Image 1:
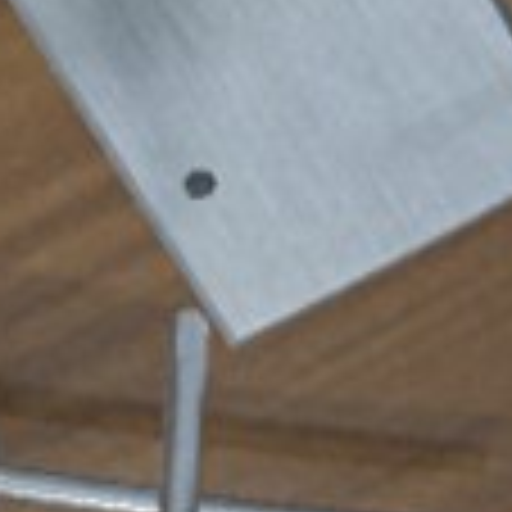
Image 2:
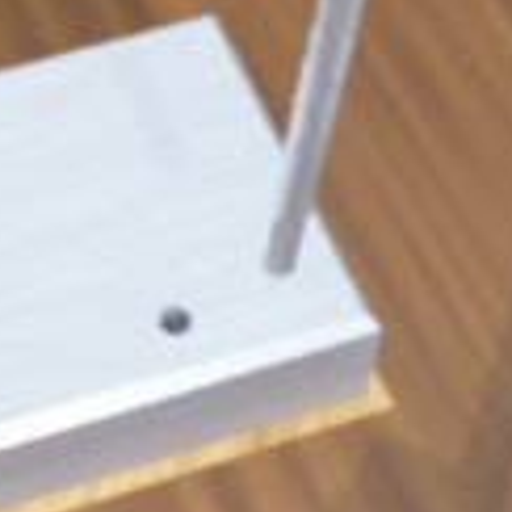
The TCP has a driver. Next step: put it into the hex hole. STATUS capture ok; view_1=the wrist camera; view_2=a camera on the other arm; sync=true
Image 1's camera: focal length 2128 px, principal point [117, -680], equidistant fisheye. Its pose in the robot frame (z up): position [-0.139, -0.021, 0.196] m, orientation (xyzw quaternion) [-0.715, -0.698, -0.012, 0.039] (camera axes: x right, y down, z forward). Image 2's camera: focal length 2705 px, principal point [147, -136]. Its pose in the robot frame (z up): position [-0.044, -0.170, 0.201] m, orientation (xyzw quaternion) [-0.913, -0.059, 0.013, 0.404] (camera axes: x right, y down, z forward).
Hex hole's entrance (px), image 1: [200, 183]
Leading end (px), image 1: [189, 323]
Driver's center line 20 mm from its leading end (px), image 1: [183, 426]
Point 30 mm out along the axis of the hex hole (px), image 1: [213, 308]
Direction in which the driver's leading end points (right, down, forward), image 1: [0.06, -0.04, 1.00]
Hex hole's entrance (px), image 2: [174, 320]
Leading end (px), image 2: [278, 263]
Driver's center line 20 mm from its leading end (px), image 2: [305, 149]
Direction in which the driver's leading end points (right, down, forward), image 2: [-0.09, 0.63, 0.77]
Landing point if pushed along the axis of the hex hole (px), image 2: [265, 347]
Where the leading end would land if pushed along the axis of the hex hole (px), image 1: [185, 263]

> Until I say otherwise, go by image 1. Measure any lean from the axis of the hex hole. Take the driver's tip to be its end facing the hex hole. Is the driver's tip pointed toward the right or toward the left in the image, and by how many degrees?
Toward the right, 4°

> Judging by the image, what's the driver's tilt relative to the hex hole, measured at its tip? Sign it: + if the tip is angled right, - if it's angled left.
4°

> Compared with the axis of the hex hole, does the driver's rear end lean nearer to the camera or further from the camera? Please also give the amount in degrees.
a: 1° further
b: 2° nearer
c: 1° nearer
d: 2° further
d

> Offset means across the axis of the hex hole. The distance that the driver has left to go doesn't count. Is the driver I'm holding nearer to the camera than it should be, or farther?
It's farther than it should be.

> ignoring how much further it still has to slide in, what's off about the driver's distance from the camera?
it's too far

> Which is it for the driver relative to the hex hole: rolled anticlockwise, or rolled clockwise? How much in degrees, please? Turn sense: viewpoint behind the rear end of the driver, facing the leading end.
Unclear from this view: somewhere between 12° clockwise and 19° anticlockwise. A closer look or another angle would help.
